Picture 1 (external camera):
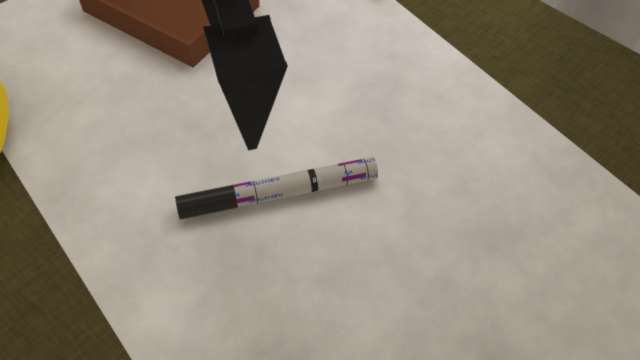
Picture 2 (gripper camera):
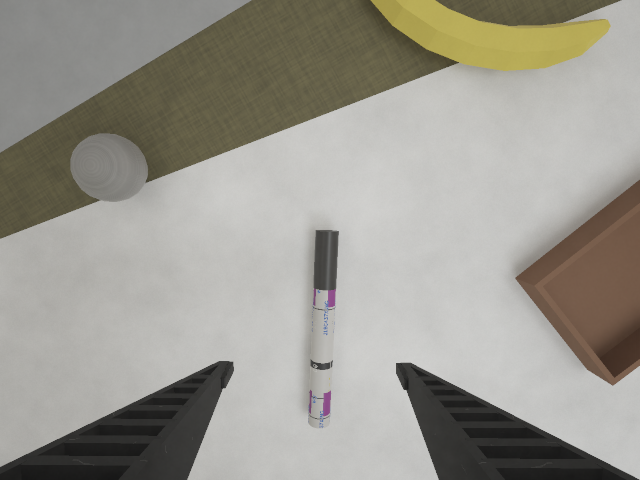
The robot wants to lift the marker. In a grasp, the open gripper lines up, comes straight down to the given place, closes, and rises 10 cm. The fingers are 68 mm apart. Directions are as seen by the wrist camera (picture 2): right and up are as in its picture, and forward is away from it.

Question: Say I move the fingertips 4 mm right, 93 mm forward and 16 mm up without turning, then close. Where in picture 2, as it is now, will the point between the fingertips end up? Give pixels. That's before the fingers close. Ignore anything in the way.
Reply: (323, 295)

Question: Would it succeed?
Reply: No.
